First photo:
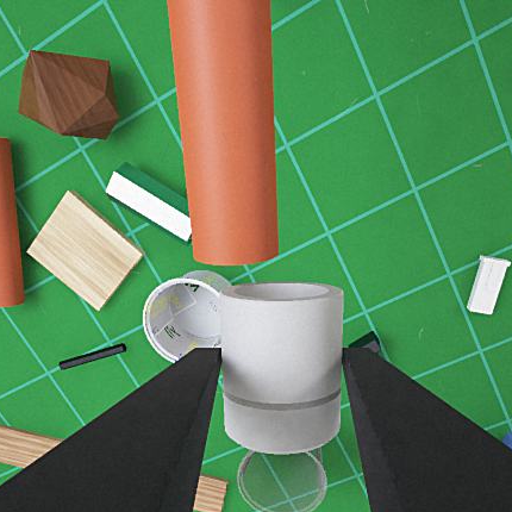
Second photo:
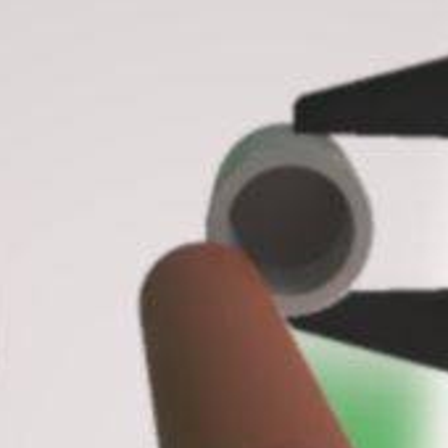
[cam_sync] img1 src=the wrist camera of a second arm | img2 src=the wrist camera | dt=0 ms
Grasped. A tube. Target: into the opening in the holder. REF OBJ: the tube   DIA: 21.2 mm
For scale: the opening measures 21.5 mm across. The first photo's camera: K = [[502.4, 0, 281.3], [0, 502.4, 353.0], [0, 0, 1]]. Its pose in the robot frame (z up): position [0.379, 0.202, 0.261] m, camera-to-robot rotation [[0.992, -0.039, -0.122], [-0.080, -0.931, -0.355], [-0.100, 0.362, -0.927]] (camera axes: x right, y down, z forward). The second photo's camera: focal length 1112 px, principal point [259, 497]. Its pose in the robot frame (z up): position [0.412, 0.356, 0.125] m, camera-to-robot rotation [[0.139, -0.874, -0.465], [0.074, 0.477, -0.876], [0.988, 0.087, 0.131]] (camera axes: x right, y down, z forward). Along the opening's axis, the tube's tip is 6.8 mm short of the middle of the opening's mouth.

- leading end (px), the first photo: [236, 254]
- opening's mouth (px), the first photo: [281, 290]
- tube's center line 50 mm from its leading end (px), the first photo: [220, 16]
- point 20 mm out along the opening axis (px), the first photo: [280, 197]
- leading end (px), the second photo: [202, 305]
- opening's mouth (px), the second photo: [290, 232]
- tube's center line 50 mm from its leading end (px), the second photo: [240, 418]
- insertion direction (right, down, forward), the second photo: [0.00, -0.41, 0.91]
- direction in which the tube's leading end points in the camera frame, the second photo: [-0.14, -0.43, 0.89]
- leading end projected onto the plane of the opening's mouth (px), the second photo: [204, 295]
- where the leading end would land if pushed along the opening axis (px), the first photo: [237, 281]
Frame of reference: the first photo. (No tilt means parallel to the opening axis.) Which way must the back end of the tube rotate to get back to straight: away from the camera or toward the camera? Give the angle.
Away from the camera, 8.0°
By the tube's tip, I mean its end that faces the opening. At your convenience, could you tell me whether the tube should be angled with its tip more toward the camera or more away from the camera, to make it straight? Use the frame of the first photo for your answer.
Toward
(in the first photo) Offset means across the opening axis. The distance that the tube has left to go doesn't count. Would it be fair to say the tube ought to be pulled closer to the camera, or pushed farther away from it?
pulled
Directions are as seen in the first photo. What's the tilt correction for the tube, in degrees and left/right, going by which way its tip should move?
1.7° left
